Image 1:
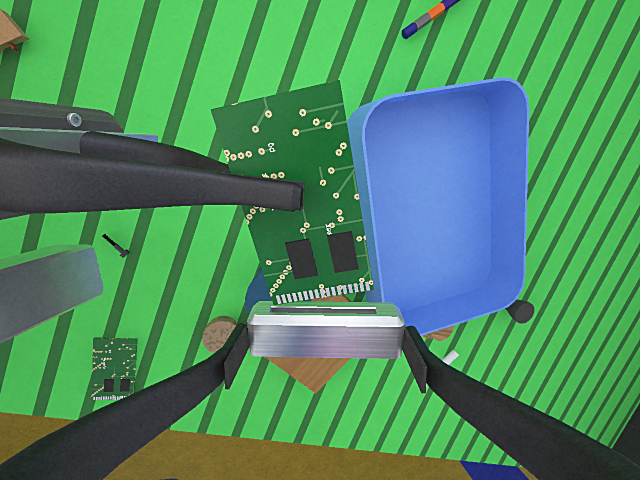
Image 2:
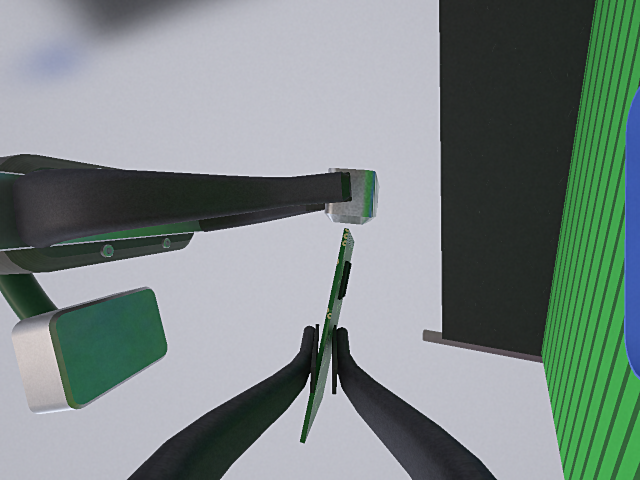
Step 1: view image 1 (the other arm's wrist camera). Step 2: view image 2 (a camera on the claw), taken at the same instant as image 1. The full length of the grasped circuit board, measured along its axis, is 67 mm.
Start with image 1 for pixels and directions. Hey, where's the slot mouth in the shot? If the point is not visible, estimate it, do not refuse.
(323, 309)

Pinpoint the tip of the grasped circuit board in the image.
(323, 296)

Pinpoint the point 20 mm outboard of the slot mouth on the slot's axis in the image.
(323, 259)

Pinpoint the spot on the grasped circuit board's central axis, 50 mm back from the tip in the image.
(289, 158)

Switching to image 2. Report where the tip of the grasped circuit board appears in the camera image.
(350, 235)

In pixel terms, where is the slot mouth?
(351, 221)

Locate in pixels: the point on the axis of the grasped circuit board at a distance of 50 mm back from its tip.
(322, 368)

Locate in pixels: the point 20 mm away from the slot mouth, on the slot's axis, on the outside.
(346, 272)

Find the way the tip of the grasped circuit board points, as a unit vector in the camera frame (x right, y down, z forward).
[0.21, -0.97, 0.10]

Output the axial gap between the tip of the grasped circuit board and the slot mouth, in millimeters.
5.5 mm

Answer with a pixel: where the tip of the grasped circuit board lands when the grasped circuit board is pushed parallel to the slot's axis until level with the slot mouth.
(351, 221)

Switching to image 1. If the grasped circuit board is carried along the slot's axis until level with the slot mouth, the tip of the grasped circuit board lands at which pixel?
(323, 310)

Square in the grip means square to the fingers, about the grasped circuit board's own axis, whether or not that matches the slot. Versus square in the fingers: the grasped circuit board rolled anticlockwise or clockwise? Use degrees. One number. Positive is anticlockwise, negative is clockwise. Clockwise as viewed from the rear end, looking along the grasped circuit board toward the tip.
8

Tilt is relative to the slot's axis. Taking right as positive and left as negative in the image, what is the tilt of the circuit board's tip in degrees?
12°

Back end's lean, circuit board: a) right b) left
b

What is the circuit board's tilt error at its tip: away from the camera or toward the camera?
The tip is off by 5° away from the camera.

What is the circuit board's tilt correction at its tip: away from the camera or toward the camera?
The tip needs 5° toward the camera.

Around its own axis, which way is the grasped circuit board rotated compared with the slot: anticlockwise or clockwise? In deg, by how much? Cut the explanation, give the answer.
Clockwise, 1°

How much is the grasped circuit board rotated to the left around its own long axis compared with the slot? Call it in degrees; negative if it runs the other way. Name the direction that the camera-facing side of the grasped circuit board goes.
1
